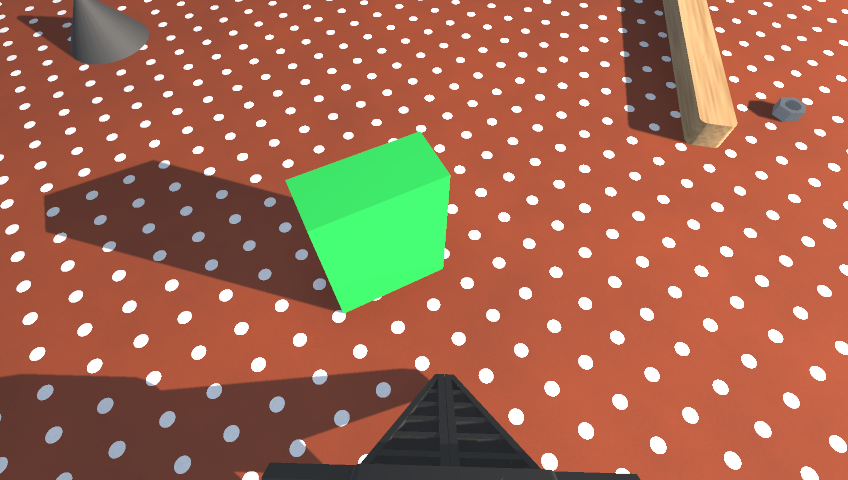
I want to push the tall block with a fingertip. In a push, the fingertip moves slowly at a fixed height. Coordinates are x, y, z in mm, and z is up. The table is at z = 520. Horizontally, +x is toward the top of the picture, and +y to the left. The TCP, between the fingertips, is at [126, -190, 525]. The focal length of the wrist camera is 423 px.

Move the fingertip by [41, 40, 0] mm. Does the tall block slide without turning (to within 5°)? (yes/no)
no

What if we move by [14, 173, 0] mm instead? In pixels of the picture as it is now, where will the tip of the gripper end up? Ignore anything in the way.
[9, 347]

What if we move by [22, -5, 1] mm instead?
[454, 326]
